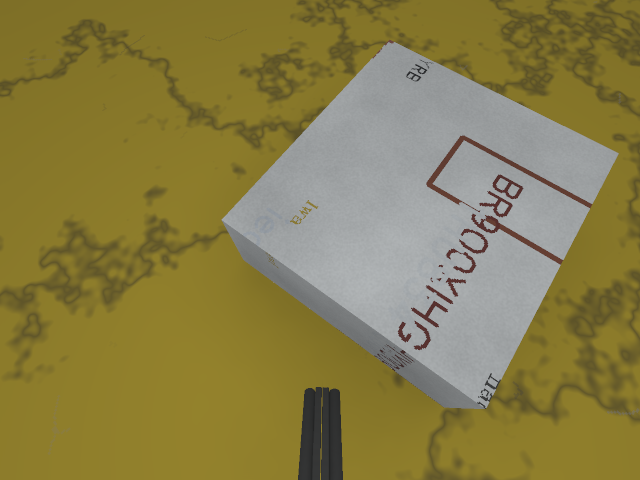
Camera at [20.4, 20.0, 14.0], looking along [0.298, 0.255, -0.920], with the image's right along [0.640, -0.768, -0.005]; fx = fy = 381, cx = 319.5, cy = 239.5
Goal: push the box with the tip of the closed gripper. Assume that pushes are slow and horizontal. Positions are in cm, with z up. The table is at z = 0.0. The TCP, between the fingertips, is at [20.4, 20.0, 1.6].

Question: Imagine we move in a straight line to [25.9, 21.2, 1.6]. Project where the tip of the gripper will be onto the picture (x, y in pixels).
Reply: [394, 248]

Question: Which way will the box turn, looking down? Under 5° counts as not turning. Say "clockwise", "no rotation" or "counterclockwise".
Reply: no rotation

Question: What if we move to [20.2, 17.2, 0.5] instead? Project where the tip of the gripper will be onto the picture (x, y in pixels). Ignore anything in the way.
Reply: [387, 470]

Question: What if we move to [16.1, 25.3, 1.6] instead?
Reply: [94, 400]

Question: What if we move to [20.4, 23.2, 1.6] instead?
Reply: [245, 334]

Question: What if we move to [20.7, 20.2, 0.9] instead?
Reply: [321, 391]

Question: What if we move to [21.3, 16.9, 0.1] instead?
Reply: [413, 447]
